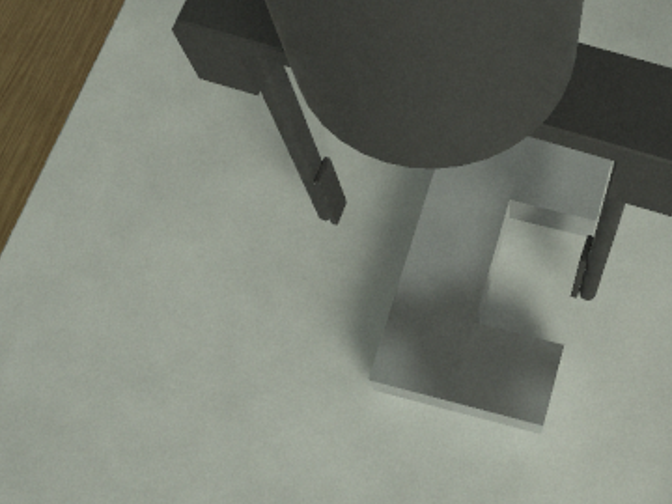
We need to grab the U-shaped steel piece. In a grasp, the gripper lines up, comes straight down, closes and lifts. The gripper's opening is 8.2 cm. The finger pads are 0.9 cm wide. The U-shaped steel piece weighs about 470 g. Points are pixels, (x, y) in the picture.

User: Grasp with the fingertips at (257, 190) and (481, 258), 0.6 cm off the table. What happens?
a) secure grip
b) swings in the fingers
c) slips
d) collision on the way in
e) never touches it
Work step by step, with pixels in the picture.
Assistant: Way in: a finger hits the U-shaped steel piece at (490, 239).
Answer: d
